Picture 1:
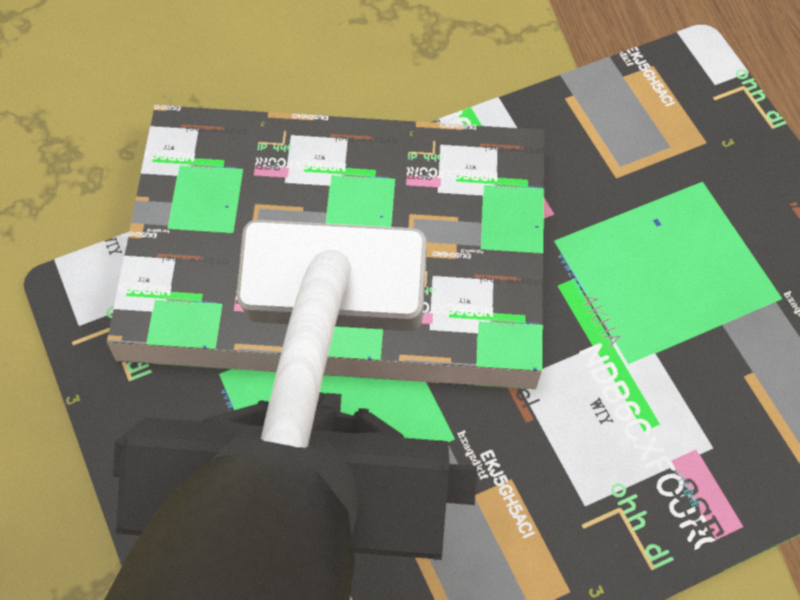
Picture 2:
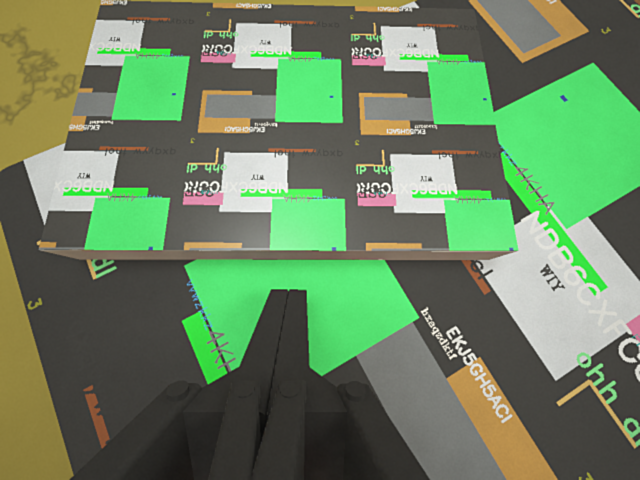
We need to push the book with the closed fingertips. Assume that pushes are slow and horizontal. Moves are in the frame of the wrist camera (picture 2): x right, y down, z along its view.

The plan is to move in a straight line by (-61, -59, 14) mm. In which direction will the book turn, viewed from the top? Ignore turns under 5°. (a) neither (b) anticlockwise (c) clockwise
c
